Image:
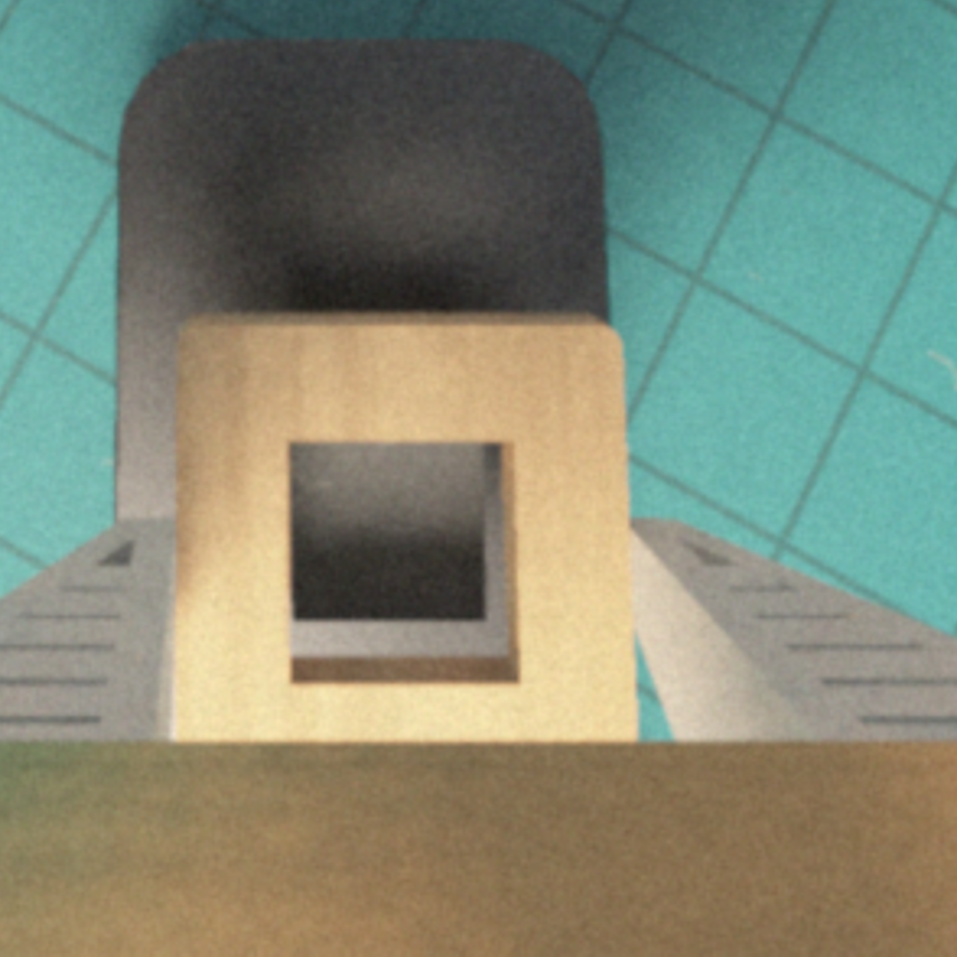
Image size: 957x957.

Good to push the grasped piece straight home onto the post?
Yes. It's lined up and straight, so guide it straight on.
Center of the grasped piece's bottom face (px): (395, 538)
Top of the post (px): (388, 518)
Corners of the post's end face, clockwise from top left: (291, 417), (482, 417), (487, 621), (292, 621)
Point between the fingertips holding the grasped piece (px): (398, 552)
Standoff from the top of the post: 7 mm
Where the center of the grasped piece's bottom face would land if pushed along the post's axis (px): (386, 513)
